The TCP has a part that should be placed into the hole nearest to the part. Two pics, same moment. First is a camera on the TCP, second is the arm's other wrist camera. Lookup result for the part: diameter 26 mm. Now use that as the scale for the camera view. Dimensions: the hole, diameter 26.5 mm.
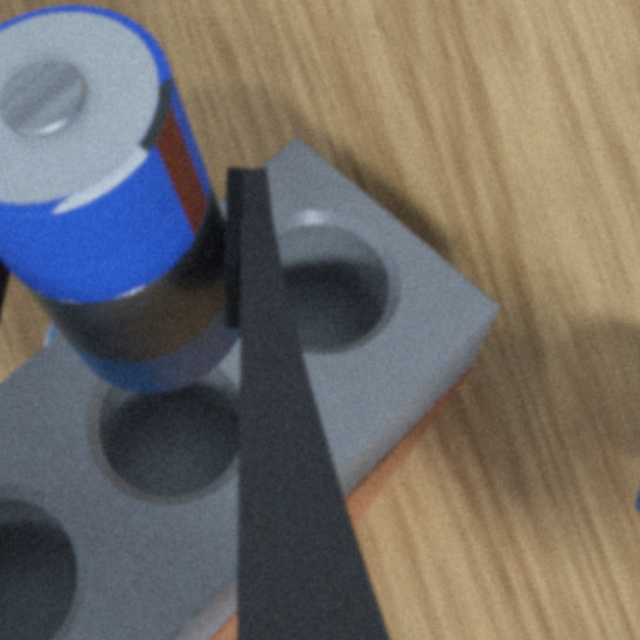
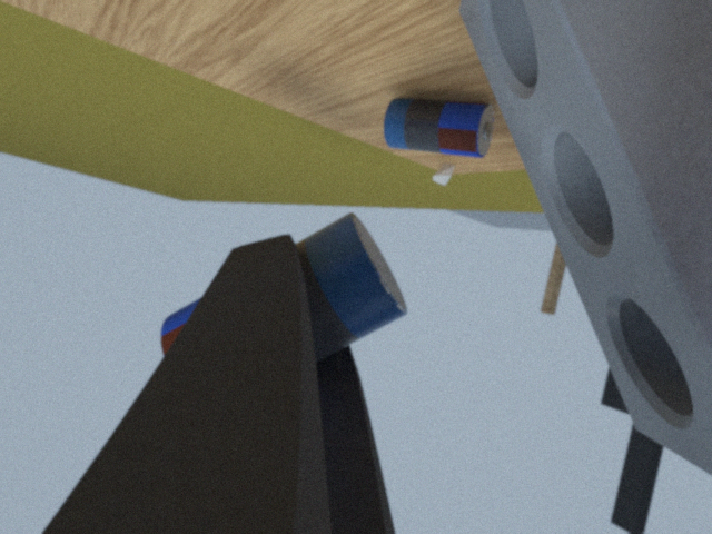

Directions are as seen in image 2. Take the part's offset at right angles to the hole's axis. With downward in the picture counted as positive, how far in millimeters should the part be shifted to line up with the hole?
+1.8 mm
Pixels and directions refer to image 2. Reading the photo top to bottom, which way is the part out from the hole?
Toward the top
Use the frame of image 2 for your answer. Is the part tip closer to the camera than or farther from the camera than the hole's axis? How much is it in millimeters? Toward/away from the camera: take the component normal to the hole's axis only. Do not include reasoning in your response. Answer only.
0.2 mm farther
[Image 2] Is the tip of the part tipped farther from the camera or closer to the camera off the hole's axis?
Closer
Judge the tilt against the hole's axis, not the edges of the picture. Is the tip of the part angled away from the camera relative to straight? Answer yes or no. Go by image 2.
no
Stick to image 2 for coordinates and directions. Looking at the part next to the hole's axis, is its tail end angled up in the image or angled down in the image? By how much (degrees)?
7° down
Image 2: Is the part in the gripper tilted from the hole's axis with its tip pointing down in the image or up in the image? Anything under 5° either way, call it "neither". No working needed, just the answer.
Up
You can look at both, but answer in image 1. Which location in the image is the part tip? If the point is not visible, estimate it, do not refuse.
(158, 305)
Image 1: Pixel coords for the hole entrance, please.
(171, 417)
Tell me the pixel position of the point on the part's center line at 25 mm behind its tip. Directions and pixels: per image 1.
(111, 220)
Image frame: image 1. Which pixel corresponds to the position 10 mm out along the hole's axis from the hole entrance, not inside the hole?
(167, 398)
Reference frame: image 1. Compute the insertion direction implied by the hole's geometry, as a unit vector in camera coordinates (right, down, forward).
[0.01, 0.55, 0.84]
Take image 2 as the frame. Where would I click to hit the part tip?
(380, 262)
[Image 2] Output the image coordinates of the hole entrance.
(574, 193)
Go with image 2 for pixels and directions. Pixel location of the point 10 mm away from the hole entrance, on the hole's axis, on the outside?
(531, 210)
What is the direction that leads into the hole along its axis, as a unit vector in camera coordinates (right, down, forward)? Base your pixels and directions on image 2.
[0.93, -0.37, -0.06]
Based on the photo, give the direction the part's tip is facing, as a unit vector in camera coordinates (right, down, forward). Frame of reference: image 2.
[0.87, -0.48, -0.15]
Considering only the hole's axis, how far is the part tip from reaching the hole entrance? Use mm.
44.8 mm
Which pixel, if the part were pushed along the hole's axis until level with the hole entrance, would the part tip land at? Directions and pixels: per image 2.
(571, 185)
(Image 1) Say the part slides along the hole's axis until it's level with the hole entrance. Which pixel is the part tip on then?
(178, 410)
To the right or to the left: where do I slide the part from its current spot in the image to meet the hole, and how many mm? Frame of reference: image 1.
To the left, 1.5 mm
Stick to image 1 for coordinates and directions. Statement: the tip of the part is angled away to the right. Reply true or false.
true
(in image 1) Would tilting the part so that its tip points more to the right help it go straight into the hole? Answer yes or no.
no
